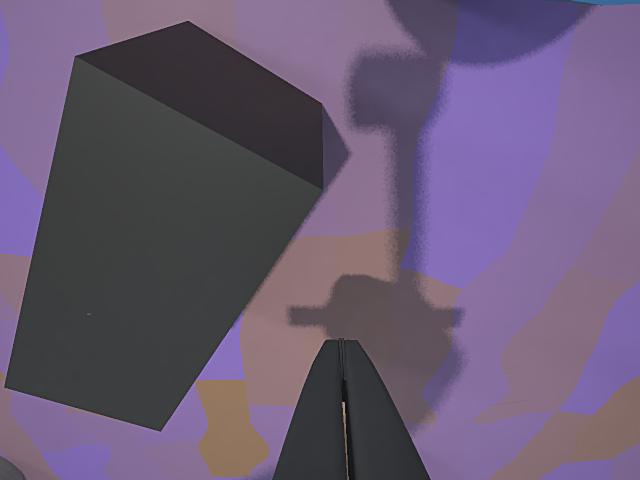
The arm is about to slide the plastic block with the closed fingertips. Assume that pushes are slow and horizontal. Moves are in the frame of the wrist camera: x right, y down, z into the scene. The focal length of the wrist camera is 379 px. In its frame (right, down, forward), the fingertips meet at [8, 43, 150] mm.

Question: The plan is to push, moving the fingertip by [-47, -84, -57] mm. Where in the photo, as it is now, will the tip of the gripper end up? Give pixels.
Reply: [162, 76]

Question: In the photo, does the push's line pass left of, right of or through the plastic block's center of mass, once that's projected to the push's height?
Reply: Right of it

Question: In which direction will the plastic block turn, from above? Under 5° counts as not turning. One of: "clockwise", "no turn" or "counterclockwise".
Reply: counterclockwise
